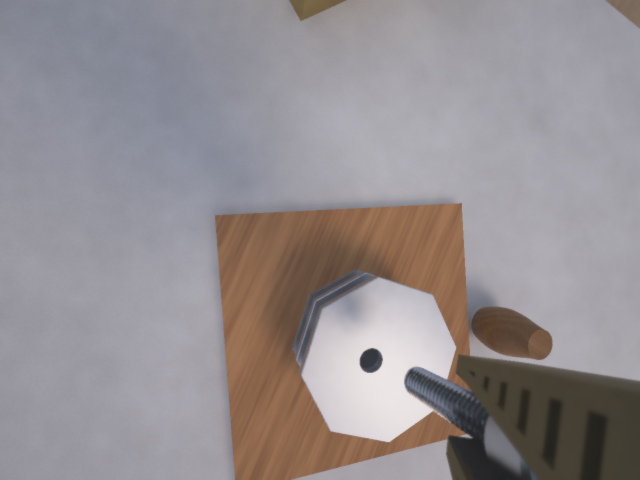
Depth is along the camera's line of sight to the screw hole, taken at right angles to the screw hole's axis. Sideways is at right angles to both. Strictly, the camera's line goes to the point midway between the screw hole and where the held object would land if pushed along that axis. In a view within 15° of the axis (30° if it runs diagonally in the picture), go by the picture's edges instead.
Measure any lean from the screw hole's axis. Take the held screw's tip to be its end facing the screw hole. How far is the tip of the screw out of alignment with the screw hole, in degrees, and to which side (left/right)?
7.7 degrees, left
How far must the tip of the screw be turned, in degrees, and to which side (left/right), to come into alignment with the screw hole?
7.7 degrees, right
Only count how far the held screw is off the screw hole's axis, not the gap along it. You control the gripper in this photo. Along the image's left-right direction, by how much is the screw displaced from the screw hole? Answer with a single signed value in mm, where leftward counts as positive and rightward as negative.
-6.6 mm
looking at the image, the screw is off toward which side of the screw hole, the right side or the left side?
the right side
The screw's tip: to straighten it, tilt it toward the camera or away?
Toward, by 6.6°.
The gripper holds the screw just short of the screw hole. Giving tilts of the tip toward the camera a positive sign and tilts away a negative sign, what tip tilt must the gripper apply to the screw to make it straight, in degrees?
+6.6°
